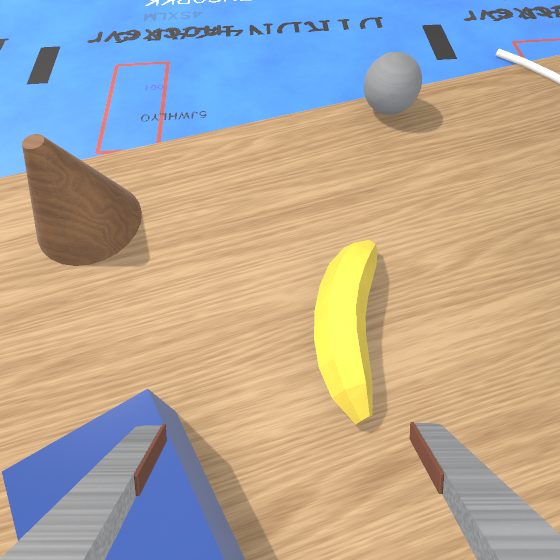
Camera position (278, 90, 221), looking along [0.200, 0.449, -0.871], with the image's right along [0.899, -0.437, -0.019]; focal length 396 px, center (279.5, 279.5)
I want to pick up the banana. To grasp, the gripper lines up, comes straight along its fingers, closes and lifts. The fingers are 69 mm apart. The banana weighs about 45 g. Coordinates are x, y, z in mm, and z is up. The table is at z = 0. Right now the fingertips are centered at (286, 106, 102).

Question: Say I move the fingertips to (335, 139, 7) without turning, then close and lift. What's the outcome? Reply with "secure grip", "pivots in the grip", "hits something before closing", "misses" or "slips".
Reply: secure grip

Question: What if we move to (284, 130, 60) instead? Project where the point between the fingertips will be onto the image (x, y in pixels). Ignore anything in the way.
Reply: (257, 393)

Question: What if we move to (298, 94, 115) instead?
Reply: (351, 446)
